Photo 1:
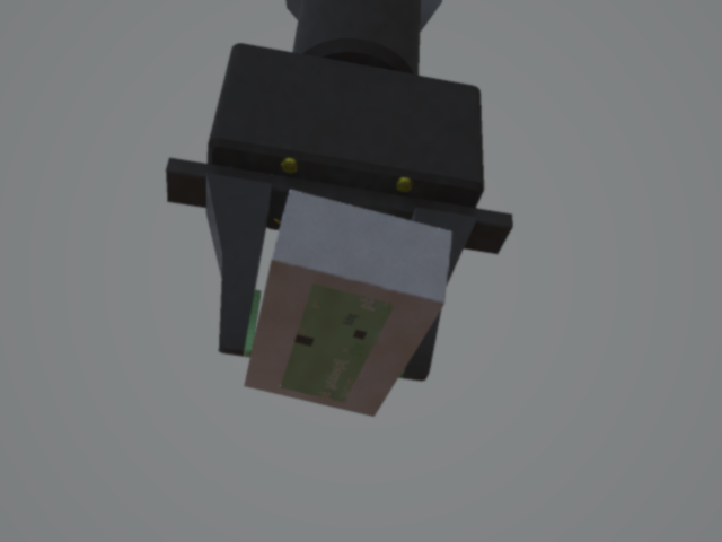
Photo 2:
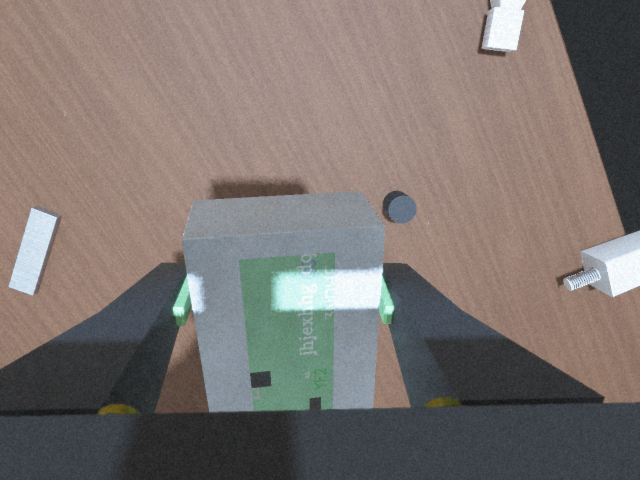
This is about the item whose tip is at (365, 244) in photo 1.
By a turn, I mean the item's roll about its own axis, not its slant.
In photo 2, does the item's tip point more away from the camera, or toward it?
away
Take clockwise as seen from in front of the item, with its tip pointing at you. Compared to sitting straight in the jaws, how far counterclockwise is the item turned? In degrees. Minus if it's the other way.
-4.8
